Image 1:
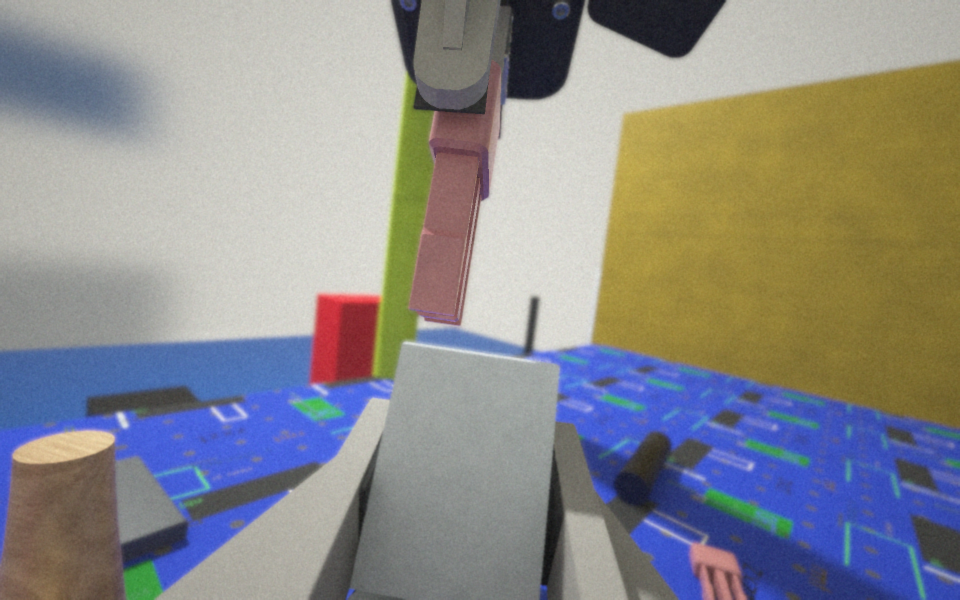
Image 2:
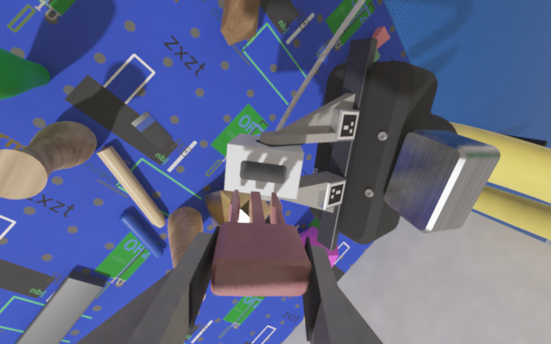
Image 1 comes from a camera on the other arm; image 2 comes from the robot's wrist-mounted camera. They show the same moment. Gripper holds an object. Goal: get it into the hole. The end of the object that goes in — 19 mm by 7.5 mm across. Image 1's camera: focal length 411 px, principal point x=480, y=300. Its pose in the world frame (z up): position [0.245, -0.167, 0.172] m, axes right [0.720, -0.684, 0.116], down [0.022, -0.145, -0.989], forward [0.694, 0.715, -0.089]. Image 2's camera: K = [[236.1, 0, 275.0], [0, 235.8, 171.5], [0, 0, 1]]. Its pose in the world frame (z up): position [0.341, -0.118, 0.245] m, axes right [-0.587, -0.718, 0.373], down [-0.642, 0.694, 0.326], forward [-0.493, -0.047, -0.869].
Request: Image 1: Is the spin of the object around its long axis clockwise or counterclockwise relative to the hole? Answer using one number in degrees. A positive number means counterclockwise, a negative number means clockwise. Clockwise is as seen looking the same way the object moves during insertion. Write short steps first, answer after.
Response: Across its tip, its midline runs from x=417, y=315 to x=457, y=321
Matched to the hole, that would run from x=417, y=315 to x=457, y=321
So it's rolled about 0°
=> 0
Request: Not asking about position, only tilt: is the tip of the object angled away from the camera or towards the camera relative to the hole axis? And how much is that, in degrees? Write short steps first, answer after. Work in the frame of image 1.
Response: Tip at x=437, y=318
30 mm back along its center line: x=463, y=167
If it were straight, that would be at x=463, y=179
The difference has a component of 12.5 px towards the camera
At about 2.96 px/mm, that's 12.5 / 2.96 = 4.2 mm
Its back end leans asin(4.2 / 30) = 8° that way, so its tip points away from the camera
=> away, 8°
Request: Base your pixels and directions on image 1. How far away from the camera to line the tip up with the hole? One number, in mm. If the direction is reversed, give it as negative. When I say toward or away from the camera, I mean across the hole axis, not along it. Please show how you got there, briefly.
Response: Image 1: tip at x=437, y=318, hole at x=481, y=370
Image 2: tip at x=254, y=199, hole at x=263, y=172
Let g be the gap along the axis, d the offset away from image 1's camera, and s the offset to the right in image 1
s ≈ -9.2 mm
In image 1 it looks 8.0 mm out along the axis: 0.99 g - 0.15 d - 0.01 s = 8.0
In image 2 it looks -0.9 mm across the axis (right is positive): -0.98 d - 0.2 s = -0.9
Solving: g = 8.4 mm, d = 2.8 mm
=> -2.8
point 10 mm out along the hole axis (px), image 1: x=489, y=314
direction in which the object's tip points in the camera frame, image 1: [-0.15, 0.97, -0.17]
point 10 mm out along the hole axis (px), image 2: x=261, y=179
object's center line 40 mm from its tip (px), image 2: x=260, y=264
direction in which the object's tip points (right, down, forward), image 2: [-0.12, -0.30, 0.95]
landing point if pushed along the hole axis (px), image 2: x=256, y=191
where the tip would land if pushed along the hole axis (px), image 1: x=428, y=364
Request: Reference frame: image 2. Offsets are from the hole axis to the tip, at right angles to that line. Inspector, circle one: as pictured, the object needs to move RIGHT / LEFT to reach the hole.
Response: Right
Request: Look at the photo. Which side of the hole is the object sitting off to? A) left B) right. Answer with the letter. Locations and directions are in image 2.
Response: A
